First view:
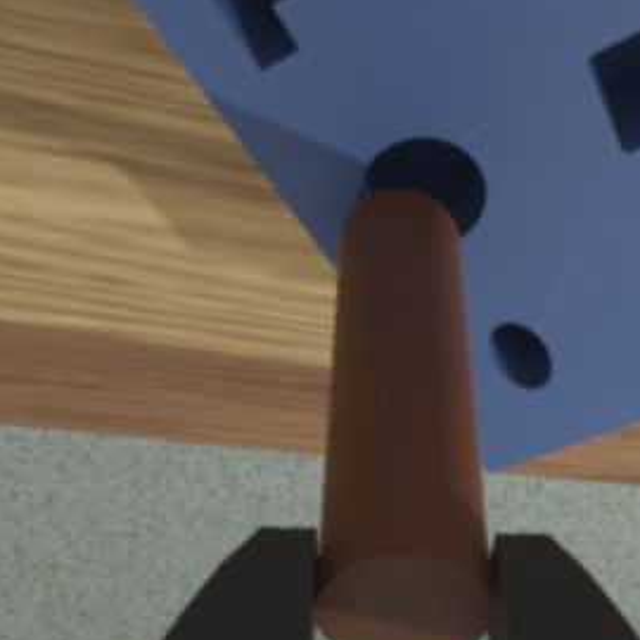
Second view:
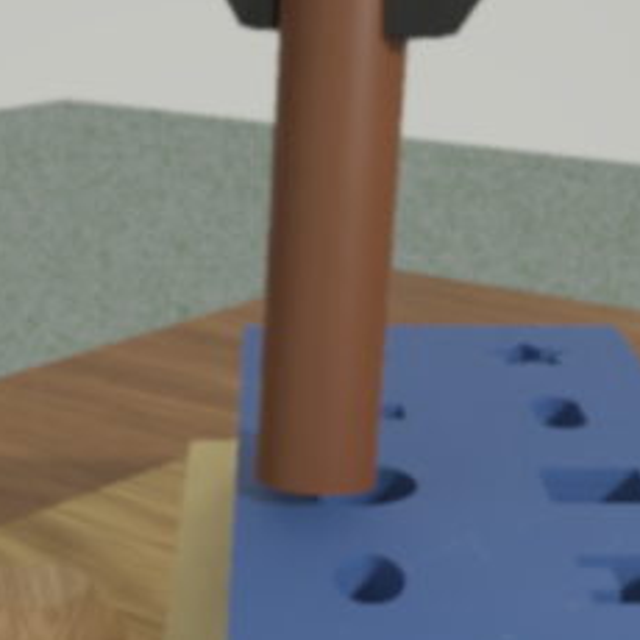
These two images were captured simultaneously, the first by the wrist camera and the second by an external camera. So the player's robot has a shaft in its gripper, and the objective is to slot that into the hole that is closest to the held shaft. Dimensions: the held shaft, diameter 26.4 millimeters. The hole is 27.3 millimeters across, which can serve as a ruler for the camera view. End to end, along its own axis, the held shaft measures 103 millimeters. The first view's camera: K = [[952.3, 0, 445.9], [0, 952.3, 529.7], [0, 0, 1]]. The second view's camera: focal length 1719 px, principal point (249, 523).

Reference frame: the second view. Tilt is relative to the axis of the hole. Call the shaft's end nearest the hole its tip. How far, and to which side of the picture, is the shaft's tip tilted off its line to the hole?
3° to the left
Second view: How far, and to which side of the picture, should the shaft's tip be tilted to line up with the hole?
3° to the right
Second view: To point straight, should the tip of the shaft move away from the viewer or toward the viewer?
away
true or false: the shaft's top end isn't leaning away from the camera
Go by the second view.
false
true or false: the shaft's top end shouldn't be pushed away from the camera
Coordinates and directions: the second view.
true
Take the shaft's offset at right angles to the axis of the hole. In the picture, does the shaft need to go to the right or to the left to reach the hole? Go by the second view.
It needs to go to the right.
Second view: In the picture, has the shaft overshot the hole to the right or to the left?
It has overshot to the left.
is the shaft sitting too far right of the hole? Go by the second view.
no
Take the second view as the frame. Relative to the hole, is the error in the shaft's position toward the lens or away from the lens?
Toward the lens
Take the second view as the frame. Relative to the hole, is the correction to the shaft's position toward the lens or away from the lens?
Away from the lens
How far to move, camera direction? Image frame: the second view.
7 mm away from the camera.
